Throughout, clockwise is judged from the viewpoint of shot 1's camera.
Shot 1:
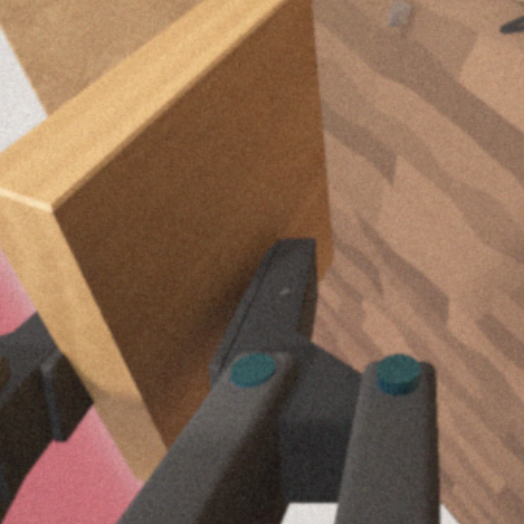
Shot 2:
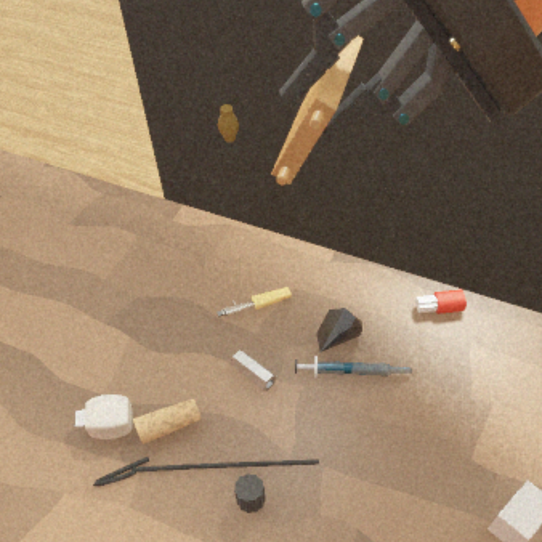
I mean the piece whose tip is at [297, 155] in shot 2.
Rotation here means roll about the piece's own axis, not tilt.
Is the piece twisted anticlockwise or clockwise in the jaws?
Clockwise
